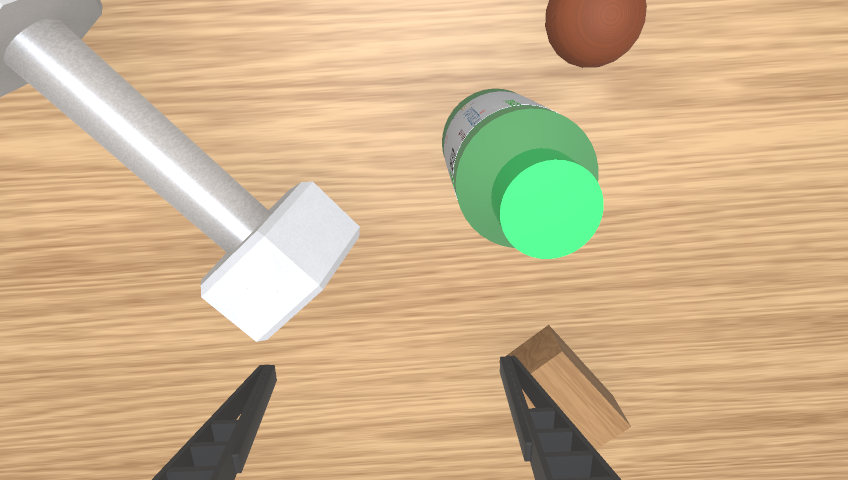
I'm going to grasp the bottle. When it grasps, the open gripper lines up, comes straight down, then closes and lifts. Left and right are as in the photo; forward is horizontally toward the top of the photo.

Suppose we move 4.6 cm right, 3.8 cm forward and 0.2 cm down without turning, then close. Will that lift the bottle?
No.

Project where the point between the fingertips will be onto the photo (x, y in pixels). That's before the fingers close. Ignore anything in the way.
(528, 260)

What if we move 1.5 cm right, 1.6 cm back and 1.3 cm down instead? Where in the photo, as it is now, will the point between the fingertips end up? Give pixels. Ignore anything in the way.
(431, 382)

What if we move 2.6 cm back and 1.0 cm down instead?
(391, 410)

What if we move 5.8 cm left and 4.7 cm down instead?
(255, 305)

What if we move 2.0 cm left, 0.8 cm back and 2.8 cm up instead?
(317, 448)

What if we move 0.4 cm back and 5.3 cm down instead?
(392, 304)

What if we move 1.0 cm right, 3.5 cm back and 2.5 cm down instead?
(416, 403)

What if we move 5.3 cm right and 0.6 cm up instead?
(546, 376)
